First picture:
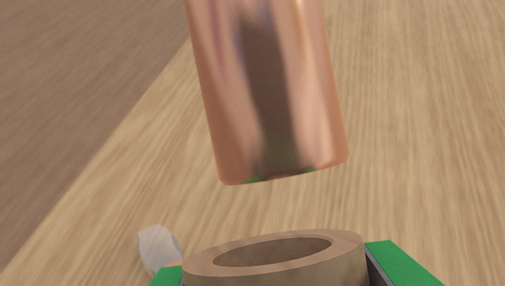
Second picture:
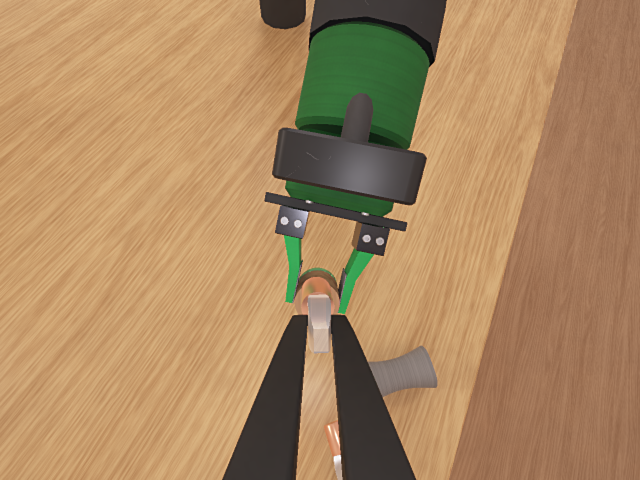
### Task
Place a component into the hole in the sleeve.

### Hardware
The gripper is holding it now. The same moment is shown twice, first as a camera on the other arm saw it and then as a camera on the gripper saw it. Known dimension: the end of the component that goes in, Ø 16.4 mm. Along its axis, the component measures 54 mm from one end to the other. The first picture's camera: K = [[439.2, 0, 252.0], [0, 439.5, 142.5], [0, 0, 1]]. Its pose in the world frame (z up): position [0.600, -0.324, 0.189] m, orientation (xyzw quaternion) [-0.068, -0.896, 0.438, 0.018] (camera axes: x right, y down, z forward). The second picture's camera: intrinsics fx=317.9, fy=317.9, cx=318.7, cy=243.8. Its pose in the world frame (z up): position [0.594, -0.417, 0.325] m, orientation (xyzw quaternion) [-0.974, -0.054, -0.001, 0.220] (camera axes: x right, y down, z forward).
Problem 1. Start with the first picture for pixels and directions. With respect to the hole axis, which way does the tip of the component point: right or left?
Right
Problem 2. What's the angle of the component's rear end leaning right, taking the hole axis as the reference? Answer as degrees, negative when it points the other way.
-2
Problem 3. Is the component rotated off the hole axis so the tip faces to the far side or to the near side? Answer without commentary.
Far side
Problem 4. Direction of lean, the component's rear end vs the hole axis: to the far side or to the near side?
Near side
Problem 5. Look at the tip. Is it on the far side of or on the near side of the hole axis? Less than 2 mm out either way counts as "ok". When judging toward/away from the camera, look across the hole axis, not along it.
Near side
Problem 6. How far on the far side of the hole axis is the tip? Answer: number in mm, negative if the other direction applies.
-13
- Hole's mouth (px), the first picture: (271, 248)
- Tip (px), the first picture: (284, 171)
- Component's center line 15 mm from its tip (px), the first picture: (261, 53)
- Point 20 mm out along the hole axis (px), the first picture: (250, 120)
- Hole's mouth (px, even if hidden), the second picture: (317, 303)
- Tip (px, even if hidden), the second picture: (316, 290)
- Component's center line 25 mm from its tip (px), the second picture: (318, 309)
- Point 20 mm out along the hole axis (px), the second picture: (316, 319)
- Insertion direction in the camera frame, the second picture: [0.00, -0.26, 0.96]
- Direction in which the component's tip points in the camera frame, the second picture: [-0.05, -0.23, 0.97]
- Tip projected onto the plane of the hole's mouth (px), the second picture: (316, 282)
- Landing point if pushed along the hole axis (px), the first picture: (300, 267)
